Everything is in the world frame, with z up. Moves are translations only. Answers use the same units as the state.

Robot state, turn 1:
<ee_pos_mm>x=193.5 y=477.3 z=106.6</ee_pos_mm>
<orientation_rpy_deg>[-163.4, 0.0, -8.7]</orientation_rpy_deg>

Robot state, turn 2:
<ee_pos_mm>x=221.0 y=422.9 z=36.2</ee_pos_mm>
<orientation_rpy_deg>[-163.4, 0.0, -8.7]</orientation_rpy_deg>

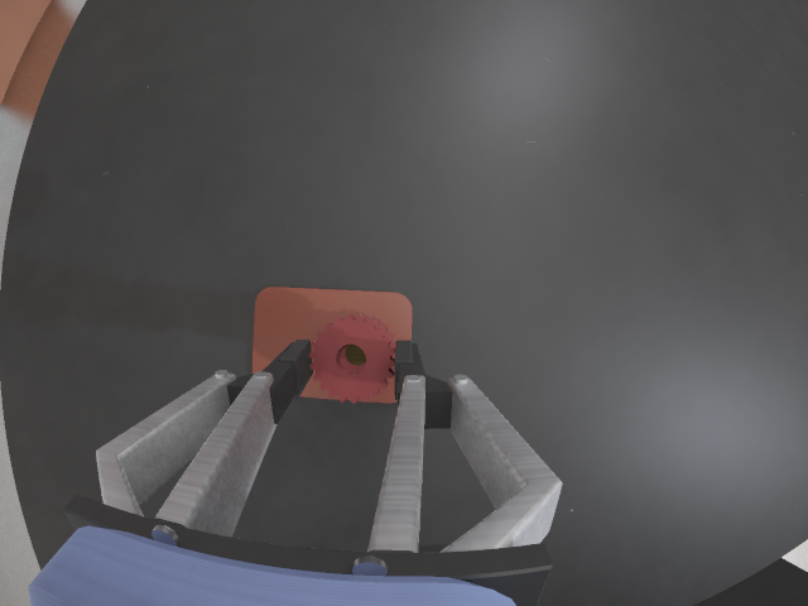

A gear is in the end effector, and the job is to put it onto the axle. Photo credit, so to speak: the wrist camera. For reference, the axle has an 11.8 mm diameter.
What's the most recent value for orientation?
[-163.4, 0.0, -8.7]
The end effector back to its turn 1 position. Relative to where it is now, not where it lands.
x=-27.5 y=54.4 z=70.4
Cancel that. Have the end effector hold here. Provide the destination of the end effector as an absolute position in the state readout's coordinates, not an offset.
x=221.0 y=422.9 z=36.2
